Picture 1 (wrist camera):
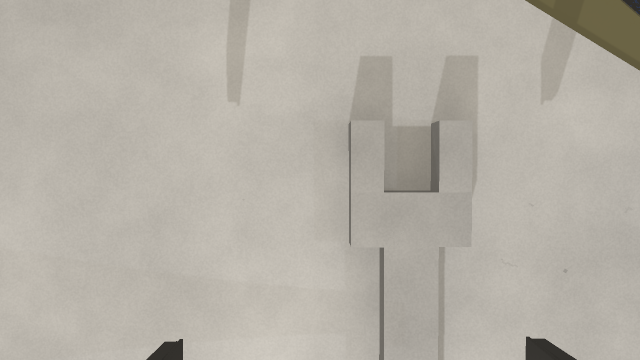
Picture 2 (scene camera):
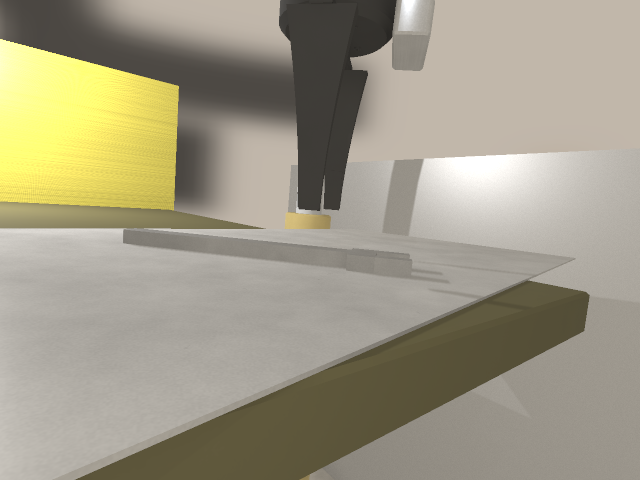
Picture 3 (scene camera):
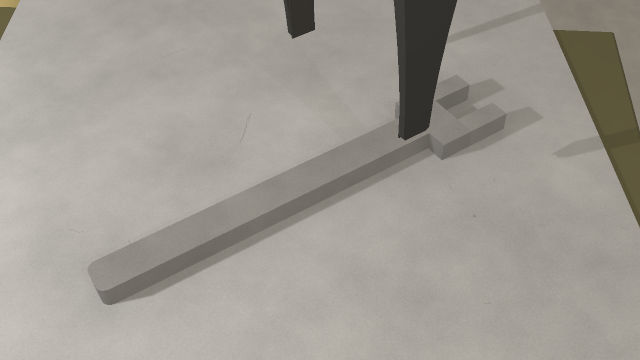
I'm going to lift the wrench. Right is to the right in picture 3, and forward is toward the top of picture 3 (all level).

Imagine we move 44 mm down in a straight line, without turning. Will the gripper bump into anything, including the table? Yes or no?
Yes
